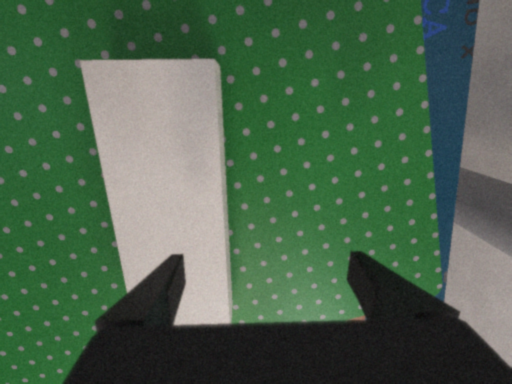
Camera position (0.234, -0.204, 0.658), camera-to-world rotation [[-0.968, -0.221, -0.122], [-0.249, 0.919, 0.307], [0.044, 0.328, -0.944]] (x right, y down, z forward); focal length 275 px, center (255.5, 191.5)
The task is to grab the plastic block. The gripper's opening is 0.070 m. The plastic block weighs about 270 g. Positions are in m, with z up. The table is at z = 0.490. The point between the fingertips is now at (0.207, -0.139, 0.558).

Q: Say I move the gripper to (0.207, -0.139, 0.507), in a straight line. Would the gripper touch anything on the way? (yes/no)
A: yes
